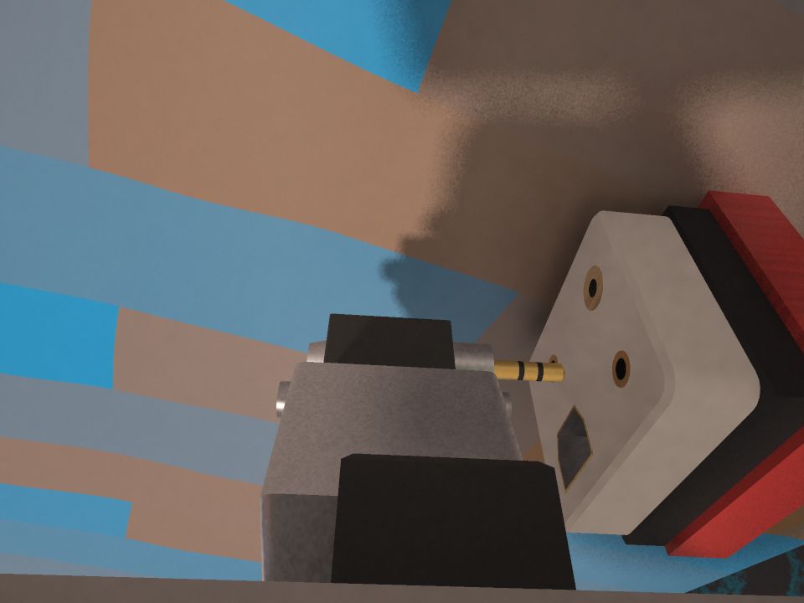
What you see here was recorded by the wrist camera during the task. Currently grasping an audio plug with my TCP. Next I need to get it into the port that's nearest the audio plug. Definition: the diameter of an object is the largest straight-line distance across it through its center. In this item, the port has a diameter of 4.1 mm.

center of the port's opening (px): (621, 369)
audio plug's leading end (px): (562, 372)
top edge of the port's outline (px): (621, 357)
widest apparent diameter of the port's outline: 22 px
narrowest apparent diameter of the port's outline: 11 px
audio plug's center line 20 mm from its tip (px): (455, 367)
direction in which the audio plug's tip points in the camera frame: [1.00, 0.06, 0.06]
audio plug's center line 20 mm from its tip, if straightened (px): (456, 365)
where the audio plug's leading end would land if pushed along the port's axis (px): (619, 376)

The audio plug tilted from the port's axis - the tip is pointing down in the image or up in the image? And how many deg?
1° up

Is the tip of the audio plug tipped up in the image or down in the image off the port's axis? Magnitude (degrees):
1° up

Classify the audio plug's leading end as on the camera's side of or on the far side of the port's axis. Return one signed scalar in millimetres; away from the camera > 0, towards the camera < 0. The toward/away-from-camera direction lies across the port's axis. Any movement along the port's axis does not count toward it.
0.5
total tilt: 2°
